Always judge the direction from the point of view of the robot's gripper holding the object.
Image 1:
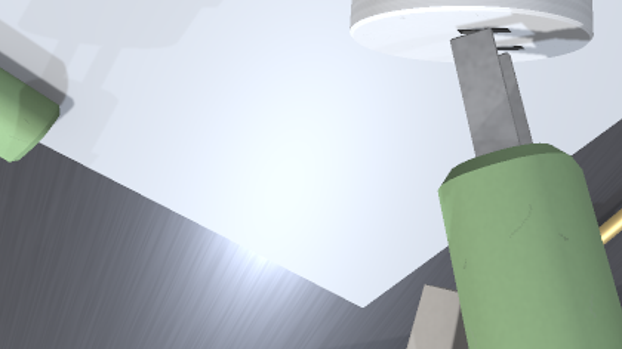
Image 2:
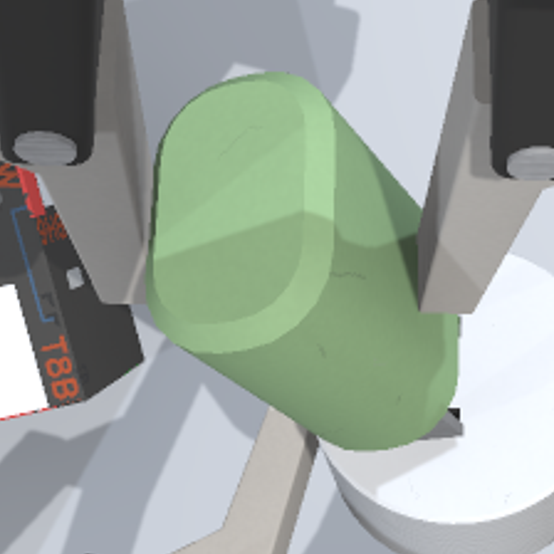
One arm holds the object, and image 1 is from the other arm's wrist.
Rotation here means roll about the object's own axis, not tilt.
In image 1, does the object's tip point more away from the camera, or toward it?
away
